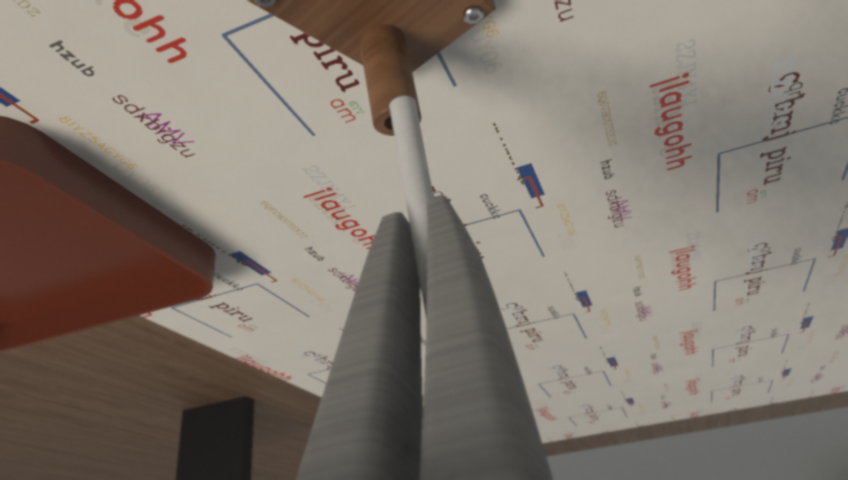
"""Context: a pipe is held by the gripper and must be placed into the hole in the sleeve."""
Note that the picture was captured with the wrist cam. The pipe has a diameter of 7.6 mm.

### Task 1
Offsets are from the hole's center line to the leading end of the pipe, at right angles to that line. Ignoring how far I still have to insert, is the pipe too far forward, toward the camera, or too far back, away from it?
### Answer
It's too far forward.
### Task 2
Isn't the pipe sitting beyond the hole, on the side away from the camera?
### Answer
No
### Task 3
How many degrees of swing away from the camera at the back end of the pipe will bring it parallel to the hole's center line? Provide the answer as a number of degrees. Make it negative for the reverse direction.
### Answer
0
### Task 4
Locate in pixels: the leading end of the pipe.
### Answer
(402, 104)
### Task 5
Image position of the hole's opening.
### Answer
(397, 122)
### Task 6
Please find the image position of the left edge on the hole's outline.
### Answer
(383, 124)
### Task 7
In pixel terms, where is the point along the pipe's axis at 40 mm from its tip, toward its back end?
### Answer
(425, 228)
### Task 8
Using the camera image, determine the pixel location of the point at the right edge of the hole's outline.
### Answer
(411, 119)
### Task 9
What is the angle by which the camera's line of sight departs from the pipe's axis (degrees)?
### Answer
53°
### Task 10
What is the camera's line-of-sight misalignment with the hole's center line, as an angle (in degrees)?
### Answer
55°
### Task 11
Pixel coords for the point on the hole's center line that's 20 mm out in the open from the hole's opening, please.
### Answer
(408, 178)
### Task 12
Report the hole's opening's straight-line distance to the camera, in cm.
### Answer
19.2 cm
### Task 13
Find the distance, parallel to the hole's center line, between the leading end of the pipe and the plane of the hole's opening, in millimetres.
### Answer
1 mm
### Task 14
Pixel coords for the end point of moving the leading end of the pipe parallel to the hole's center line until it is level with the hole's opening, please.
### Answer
(402, 100)
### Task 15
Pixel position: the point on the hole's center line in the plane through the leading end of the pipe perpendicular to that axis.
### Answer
(398, 125)
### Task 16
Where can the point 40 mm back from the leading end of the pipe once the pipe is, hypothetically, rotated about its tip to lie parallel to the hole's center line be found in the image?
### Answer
(426, 228)
